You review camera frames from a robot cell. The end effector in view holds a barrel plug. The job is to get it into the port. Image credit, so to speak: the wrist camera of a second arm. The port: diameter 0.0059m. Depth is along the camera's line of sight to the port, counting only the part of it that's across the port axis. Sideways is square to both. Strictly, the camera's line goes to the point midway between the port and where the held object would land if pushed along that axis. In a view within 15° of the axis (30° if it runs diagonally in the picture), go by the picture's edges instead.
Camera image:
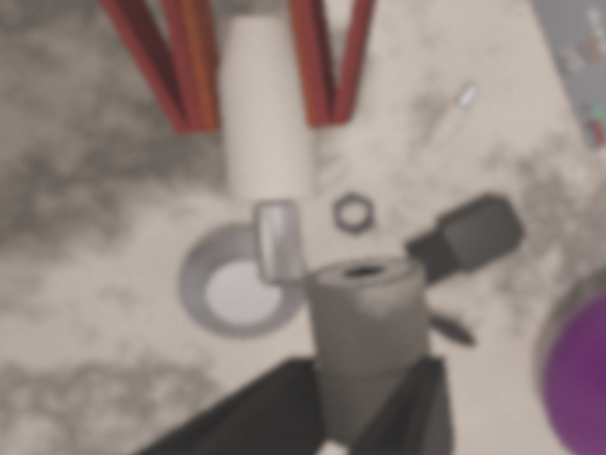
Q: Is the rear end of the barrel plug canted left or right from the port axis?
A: right
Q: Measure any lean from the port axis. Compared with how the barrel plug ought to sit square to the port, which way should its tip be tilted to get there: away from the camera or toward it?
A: Away from the camera
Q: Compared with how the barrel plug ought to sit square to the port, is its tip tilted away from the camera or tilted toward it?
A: Toward it
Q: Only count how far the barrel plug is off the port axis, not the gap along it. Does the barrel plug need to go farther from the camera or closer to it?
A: Farther from the camera, by 3.0 mm.
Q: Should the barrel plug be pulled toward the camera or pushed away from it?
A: pushed
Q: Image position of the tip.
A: [282, 285]
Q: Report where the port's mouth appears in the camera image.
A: [364, 272]
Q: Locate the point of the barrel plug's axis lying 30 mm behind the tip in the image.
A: [263, 49]
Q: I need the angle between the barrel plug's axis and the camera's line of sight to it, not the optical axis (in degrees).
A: 86°
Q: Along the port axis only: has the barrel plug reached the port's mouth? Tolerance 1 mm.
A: yes
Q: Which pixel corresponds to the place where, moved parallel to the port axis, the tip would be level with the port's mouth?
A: [283, 289]
